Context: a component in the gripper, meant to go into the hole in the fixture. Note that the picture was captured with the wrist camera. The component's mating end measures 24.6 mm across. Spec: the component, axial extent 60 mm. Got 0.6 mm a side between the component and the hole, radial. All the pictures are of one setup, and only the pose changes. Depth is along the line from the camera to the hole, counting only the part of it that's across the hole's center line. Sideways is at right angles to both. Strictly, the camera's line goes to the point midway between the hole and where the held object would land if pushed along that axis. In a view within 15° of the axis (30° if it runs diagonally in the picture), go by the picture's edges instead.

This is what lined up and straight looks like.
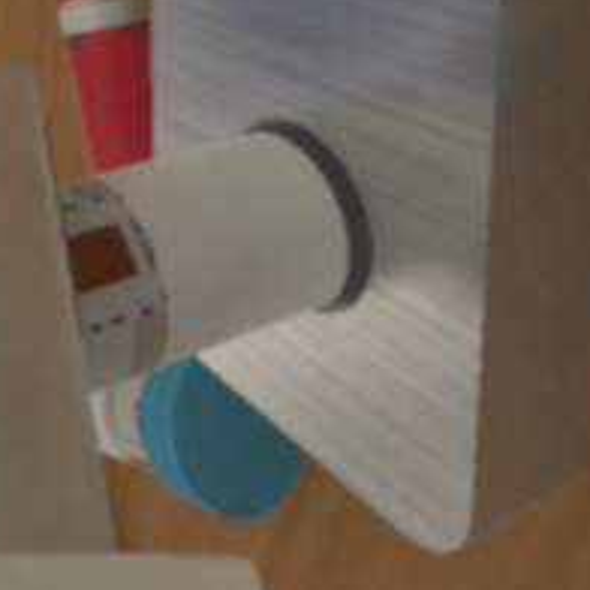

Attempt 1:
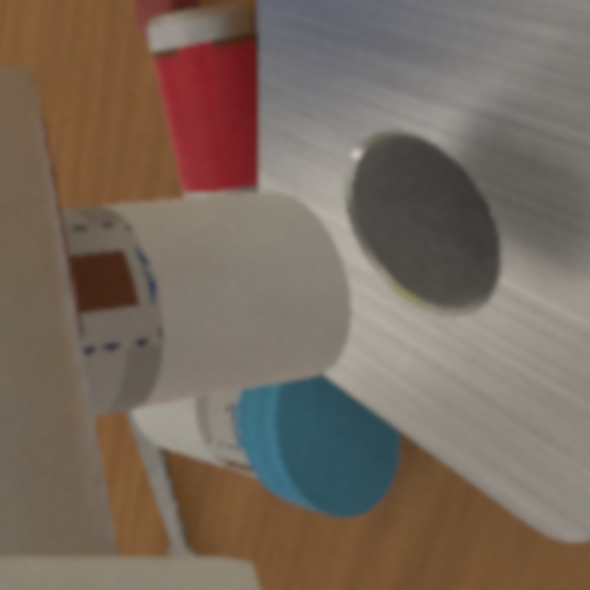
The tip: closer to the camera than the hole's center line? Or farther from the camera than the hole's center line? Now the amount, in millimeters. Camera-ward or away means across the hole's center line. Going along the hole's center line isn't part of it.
1.8 mm farther

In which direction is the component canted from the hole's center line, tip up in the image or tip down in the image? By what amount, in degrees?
8.8° down

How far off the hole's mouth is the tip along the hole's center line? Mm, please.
24.5 mm

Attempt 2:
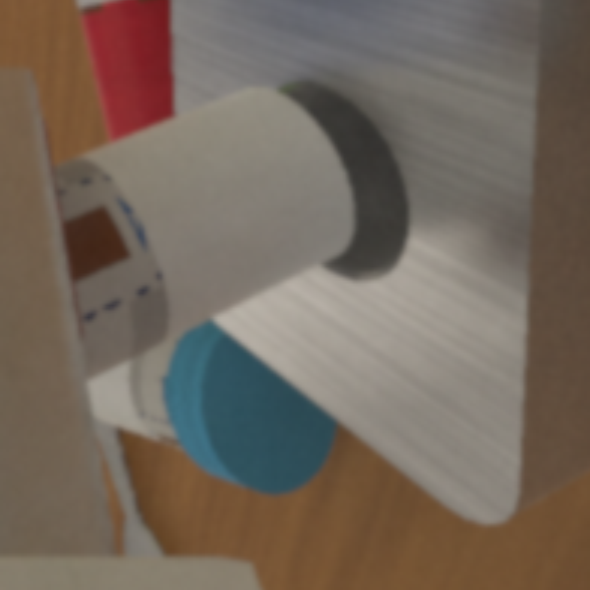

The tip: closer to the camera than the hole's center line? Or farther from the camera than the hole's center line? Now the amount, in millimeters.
1.4 mm farther

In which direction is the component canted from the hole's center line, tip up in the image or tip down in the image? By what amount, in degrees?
4.9° up

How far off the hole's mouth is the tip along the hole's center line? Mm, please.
3.6 mm

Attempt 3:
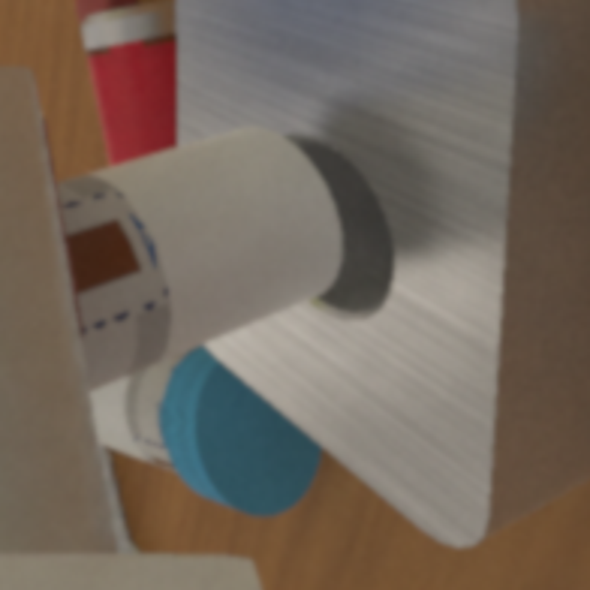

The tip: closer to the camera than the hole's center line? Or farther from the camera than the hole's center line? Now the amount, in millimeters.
4.0 mm closer

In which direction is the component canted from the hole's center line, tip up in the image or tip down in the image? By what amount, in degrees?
1.5° up

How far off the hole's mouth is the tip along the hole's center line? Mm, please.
9.0 mm

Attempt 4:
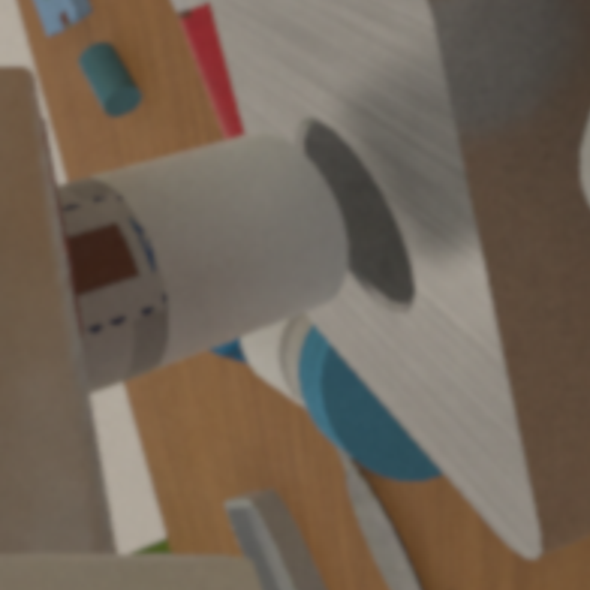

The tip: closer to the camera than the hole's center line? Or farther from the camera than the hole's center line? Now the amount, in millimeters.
3.2 mm farther

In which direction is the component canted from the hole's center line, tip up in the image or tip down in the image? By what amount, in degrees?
2.4° down

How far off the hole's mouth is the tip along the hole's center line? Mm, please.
7.6 mm

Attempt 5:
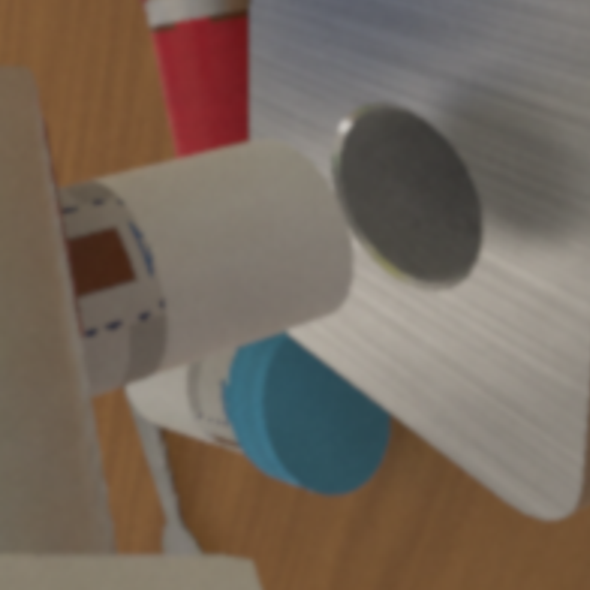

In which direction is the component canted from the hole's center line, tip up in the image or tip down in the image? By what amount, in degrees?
0.0°

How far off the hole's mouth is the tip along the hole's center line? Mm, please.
20.3 mm

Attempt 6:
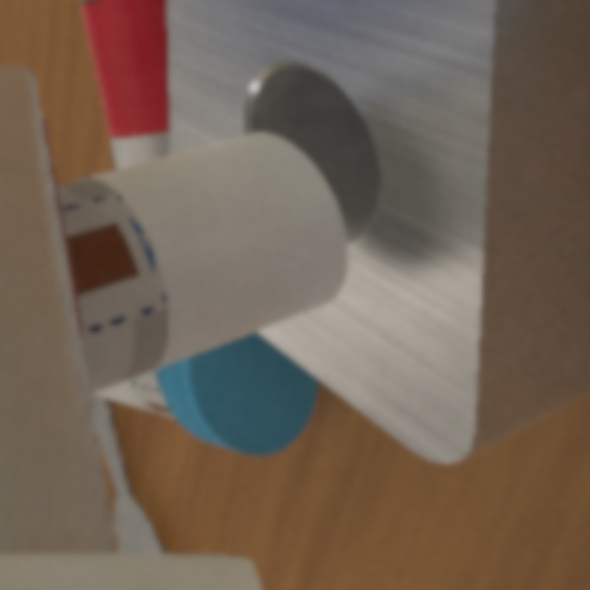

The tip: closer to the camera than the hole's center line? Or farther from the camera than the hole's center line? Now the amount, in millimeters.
0.9 mm closer

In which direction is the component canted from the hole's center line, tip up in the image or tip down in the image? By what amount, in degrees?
0.3° down

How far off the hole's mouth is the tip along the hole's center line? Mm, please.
8.7 mm

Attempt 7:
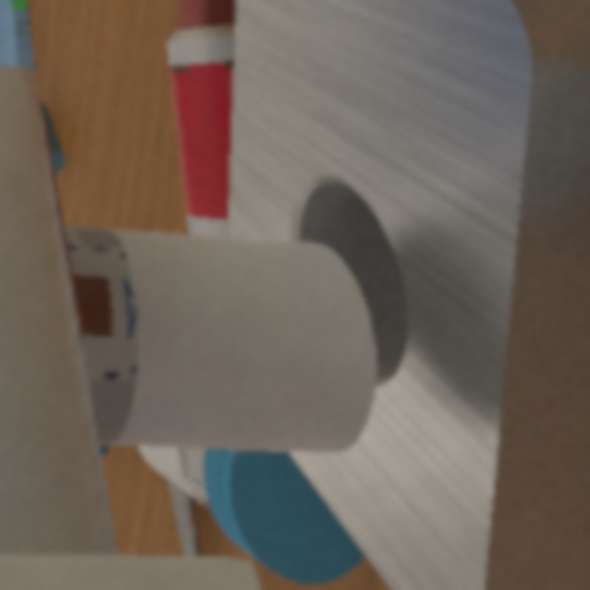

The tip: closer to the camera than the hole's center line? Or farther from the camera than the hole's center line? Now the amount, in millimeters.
6.2 mm closer

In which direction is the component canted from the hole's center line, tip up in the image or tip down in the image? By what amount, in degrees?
9.3° down

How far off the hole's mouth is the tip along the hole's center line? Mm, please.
8.4 mm
